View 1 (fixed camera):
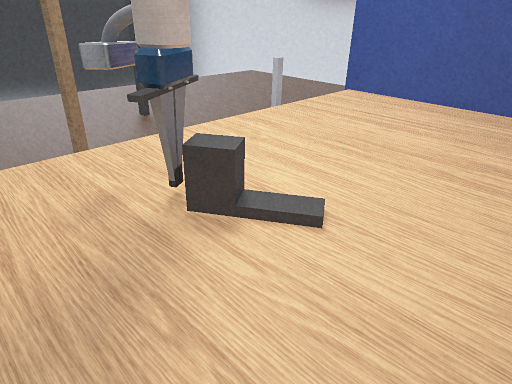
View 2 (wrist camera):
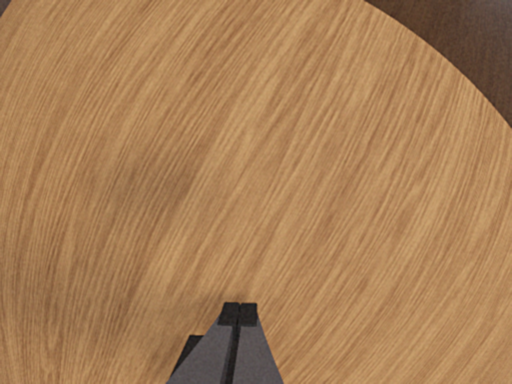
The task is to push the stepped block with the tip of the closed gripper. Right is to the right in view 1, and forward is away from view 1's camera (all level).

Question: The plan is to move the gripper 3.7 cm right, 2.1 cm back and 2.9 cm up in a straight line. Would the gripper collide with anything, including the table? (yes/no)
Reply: yes
